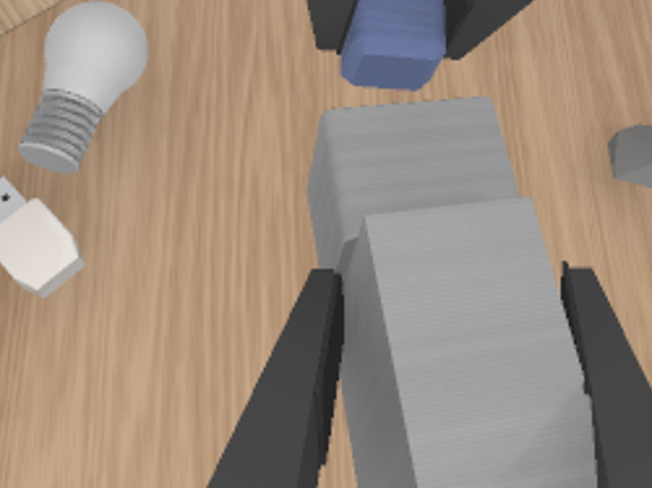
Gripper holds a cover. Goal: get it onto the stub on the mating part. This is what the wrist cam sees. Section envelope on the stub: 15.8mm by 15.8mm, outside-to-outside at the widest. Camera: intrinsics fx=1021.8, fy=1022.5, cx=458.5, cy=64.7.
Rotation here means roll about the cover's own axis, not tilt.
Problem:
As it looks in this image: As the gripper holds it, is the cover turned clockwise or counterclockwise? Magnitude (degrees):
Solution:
Clockwise, 12 deg
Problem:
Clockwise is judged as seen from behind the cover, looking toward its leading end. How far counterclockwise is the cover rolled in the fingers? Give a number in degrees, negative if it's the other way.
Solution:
-12
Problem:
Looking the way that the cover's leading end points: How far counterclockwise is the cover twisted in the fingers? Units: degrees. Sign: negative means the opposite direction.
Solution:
-12
